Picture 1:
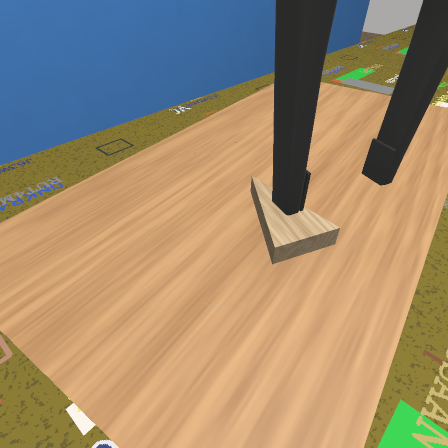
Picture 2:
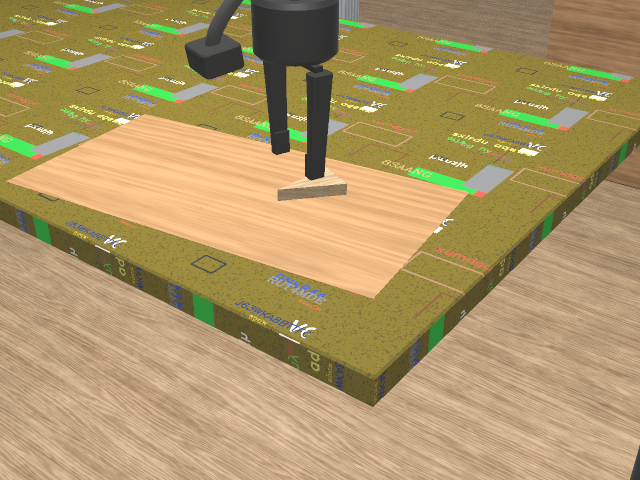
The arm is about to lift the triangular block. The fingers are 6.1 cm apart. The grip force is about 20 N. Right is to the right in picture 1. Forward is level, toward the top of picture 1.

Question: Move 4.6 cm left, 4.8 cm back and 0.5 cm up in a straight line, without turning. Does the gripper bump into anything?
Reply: No
